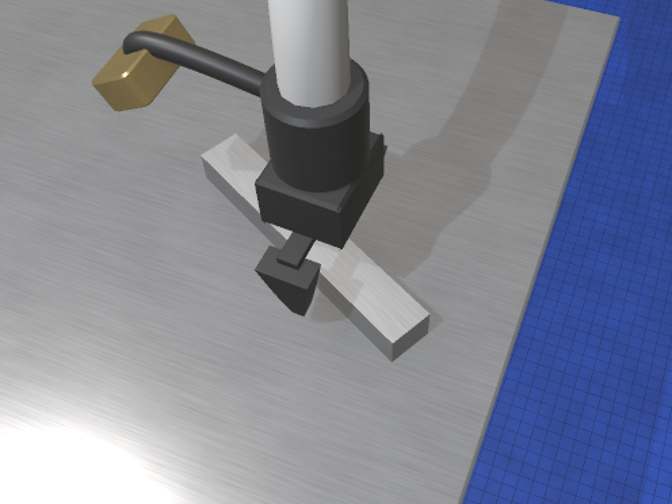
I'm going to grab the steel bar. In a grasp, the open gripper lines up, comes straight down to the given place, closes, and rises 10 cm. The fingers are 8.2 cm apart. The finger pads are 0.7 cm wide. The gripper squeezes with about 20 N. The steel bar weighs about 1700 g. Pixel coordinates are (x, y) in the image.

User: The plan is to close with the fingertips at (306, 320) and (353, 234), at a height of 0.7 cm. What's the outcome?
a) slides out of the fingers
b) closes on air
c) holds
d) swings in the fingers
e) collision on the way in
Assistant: d
